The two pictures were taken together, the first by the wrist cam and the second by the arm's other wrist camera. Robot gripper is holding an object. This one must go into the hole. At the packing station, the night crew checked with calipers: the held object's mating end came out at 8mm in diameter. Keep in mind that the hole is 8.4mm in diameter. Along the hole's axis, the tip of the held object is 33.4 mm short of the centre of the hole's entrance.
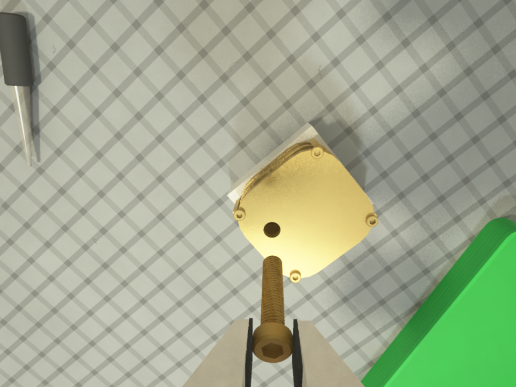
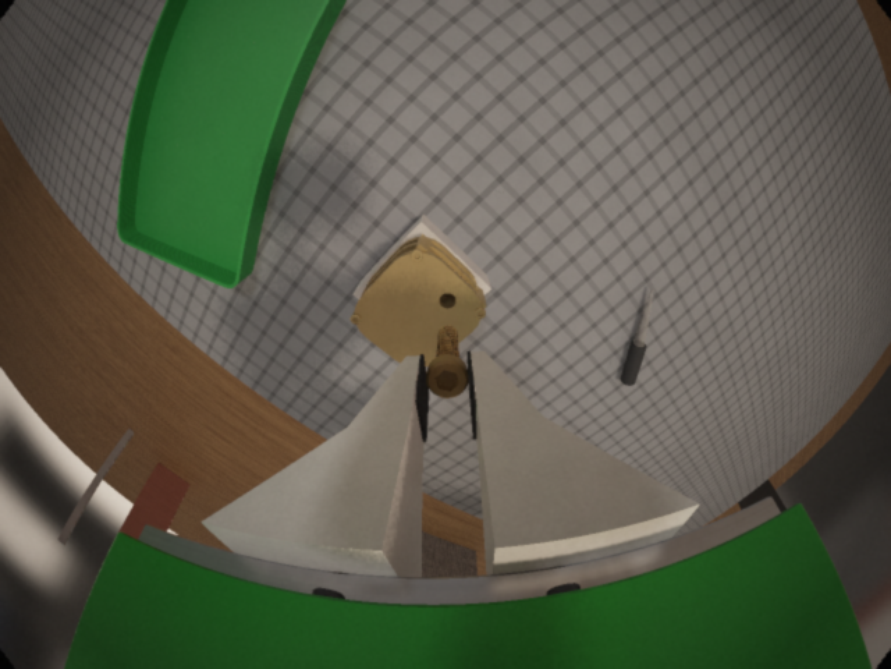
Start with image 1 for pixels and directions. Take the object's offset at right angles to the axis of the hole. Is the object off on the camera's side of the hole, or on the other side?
the other side

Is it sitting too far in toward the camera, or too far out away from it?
Too far out away from it
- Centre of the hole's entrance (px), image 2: [447, 300]
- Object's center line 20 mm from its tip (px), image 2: [447, 352]
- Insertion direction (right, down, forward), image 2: [0.00, -0.51, 0.86]
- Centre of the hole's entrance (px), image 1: [272, 229]
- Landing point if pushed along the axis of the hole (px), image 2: [447, 299]
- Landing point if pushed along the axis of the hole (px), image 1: [271, 231]
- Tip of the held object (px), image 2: [447, 334]
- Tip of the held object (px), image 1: [272, 262]

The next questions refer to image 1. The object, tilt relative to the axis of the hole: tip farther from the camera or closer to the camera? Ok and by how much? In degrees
11.9° closer

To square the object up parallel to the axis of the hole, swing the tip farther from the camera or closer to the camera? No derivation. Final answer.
Farther
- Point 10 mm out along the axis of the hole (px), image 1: [272, 237]
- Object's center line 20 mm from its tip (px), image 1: [272, 298]

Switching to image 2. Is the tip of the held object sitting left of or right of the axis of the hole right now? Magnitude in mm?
0 mm

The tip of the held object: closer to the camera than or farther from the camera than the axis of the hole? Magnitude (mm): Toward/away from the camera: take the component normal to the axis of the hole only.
1 mm closer

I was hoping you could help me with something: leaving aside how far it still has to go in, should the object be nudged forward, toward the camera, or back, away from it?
back
